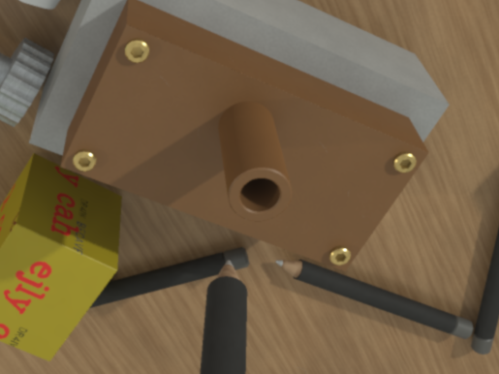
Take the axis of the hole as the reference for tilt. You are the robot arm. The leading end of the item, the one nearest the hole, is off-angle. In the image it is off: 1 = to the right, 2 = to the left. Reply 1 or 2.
1
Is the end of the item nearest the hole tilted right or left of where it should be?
right
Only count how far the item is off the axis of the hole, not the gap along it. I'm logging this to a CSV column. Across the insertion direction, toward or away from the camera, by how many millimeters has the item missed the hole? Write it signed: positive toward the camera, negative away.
2.4
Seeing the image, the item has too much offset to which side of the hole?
The left
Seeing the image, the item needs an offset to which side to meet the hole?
The right
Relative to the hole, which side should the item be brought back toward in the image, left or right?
Right
